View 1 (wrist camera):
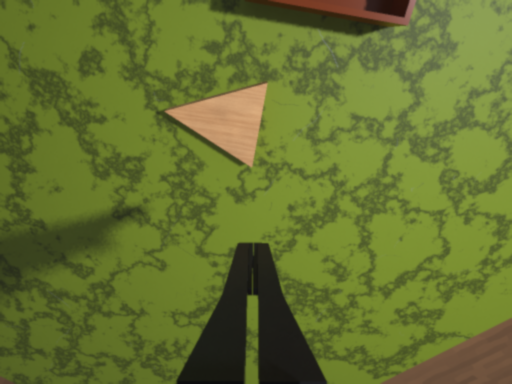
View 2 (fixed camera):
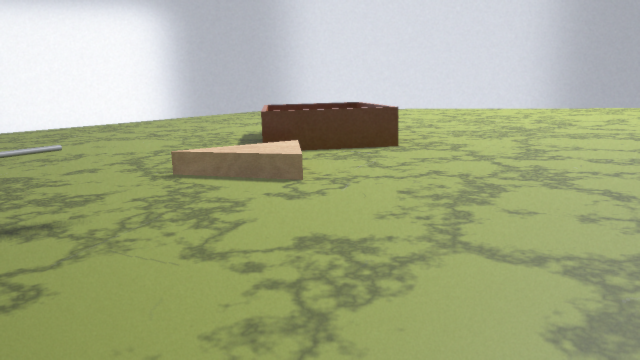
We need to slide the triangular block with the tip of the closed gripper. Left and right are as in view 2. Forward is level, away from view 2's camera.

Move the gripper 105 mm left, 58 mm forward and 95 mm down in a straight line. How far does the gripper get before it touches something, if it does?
All the way
